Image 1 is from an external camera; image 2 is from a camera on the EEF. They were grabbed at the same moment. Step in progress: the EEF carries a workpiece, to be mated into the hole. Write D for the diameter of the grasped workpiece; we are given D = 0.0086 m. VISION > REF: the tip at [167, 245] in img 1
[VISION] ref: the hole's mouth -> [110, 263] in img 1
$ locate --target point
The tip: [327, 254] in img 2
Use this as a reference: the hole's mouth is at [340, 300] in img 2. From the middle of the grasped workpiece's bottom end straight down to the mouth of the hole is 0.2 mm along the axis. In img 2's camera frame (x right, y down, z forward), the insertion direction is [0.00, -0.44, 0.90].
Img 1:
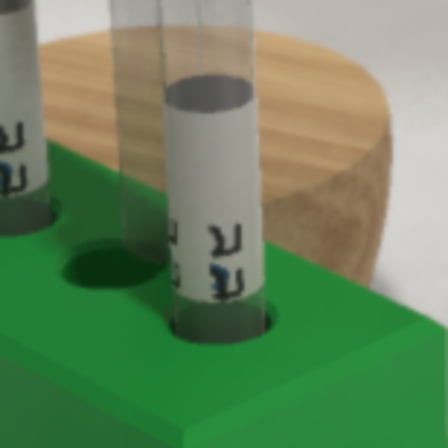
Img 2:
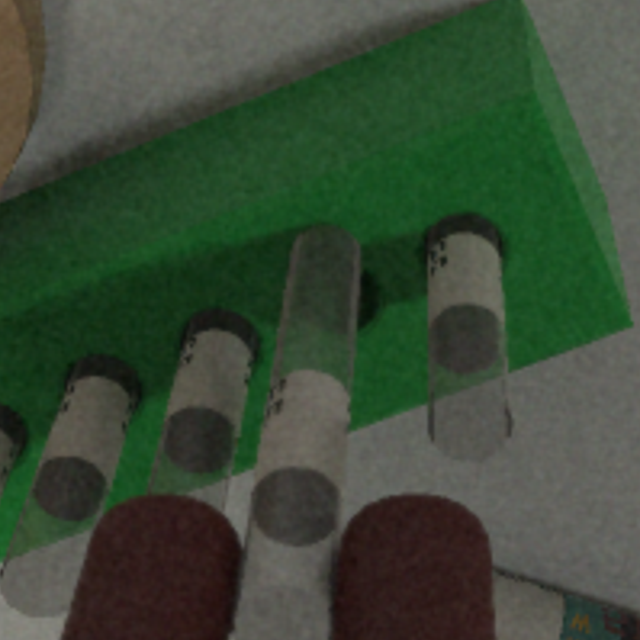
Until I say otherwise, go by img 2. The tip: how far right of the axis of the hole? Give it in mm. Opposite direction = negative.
-2.2

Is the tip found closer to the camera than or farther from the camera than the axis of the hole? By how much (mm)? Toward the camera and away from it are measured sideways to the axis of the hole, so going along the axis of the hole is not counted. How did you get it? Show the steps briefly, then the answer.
Img 2: tip at [327, 254], hole at [340, 300]
Img 1: tip at [167, 245], hole at [110, 263]
Let g be the gap along the axis, d the offset away from img 2's camera, and s the offset to the right in img 2
s ≈ -2.2 mm
In img 2 it looks -5.5 mm out along the axis: 0.43 g + 0.9 d + 0.01 s = -5.5
In img 1 it looks 1.5 mm out along the axis: 0.89 g - 0.06 d - 0.44 s = 1.5
Solving: g = 0.2 mm, d = -6.2 mm
Answer: closer, 6.2 mm
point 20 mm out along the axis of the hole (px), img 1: [98, 77]
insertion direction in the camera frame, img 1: [0.04, 0.86, 0.51]
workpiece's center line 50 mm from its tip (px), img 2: [302, 461]
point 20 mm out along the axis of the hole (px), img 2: [332, 376]
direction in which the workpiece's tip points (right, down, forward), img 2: [0.00, -0.44, 0.90]
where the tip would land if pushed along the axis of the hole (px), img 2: [327, 253]
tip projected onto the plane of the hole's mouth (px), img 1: [167, 246]
